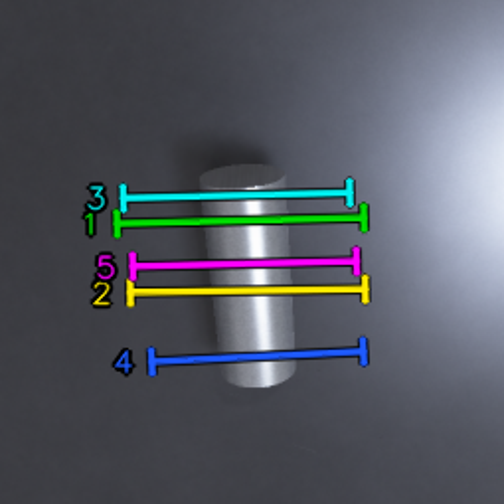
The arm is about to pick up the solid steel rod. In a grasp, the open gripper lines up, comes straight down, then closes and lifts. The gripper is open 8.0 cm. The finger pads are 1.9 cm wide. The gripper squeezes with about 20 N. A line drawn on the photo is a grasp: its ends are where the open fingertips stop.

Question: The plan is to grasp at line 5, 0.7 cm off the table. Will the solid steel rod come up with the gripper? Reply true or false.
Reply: true
